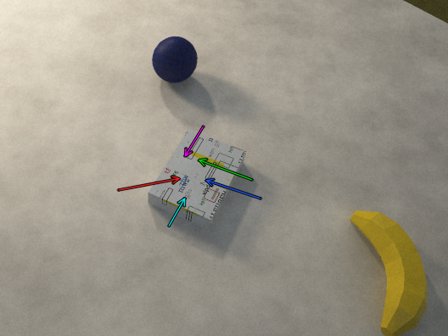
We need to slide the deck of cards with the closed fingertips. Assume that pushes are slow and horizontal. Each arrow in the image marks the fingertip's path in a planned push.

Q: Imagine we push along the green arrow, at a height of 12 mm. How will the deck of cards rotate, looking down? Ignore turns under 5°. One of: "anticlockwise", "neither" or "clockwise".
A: anticlockwise
